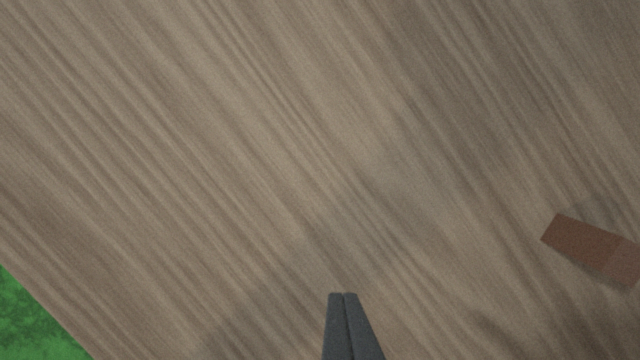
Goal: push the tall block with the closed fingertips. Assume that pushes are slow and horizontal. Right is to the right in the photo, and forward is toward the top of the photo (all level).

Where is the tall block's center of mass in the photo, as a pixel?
[590, 246]

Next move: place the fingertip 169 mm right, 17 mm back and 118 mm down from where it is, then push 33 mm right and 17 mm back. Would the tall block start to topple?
Yes.
